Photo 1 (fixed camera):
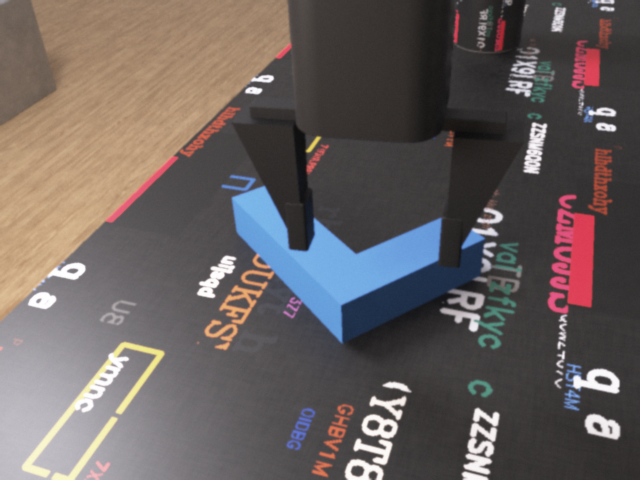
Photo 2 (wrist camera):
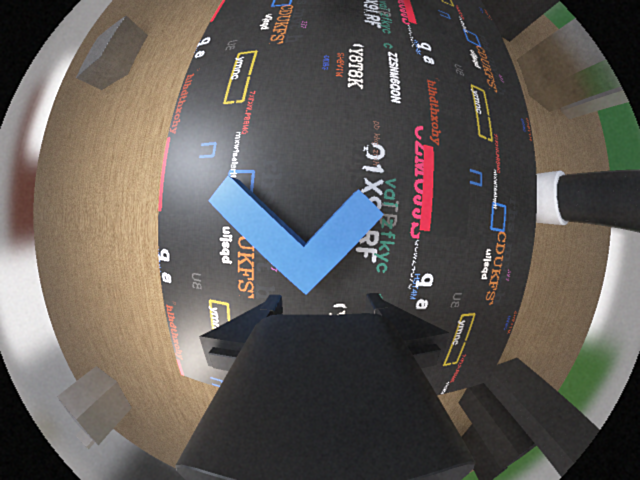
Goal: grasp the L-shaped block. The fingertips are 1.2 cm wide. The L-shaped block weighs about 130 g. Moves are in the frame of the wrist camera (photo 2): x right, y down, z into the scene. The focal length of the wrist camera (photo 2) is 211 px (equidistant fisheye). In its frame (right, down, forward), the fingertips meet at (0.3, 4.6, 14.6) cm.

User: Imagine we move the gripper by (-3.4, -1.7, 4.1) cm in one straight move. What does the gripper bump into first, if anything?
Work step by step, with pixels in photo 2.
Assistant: Path of the gripper's tip: (324, 304) to (285, 272)
Height above the table: 5.9 cm to 1.6 cm
After 4.3 cm, a finger hits the L-shaped block at (329, 271).
Answer: The L-shaped block

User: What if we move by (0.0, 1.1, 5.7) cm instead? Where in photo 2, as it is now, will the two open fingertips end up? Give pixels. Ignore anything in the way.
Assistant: (292, 297) and (353, 296)

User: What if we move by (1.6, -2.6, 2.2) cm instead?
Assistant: (306, 265) and (379, 263)
